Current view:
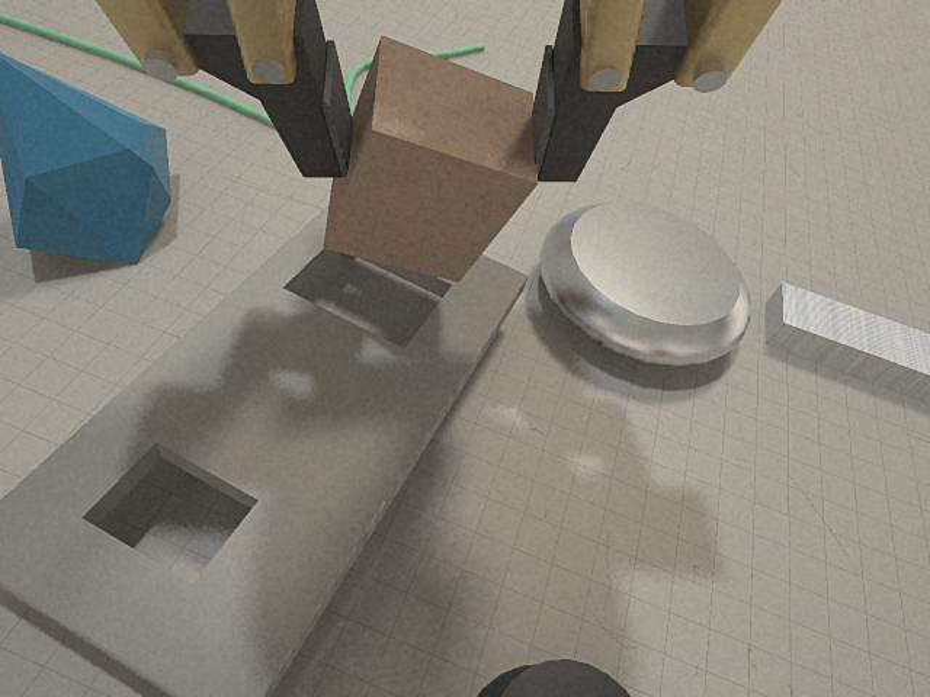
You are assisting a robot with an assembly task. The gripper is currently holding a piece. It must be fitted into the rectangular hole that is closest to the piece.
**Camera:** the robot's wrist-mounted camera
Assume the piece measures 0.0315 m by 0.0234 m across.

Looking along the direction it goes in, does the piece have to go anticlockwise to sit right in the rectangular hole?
No

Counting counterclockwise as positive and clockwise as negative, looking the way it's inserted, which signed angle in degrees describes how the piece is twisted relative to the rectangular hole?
29°

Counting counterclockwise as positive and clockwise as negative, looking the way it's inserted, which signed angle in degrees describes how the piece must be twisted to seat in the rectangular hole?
-29°

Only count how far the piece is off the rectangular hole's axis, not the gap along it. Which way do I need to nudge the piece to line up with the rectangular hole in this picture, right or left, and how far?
Left, 5 mm

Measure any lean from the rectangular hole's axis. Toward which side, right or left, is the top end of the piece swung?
right

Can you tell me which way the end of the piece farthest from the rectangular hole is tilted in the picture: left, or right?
Right

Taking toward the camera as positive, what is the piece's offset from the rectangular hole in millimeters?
-6 mm

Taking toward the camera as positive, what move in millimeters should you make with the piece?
6 mm

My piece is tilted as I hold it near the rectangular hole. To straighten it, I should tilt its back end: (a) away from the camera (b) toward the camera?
a

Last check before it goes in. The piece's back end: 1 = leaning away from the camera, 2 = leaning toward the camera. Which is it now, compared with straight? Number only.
2

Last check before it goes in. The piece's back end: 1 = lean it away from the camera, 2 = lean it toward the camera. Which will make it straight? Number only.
1
